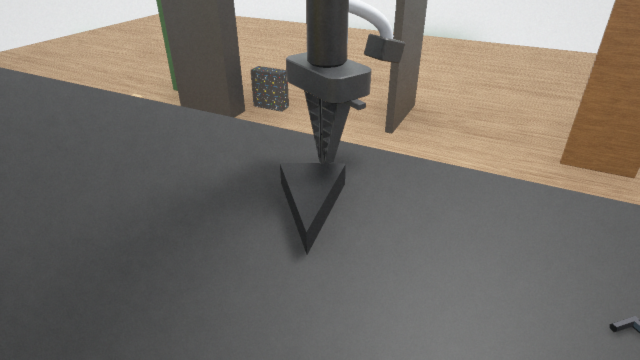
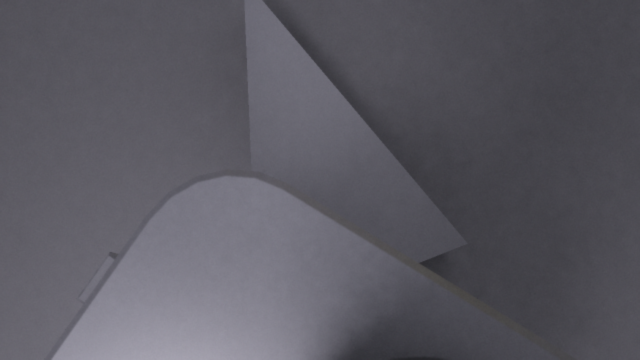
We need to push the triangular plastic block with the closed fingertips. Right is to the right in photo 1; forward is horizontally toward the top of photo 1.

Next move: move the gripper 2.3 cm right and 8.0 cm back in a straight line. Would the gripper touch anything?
Yes
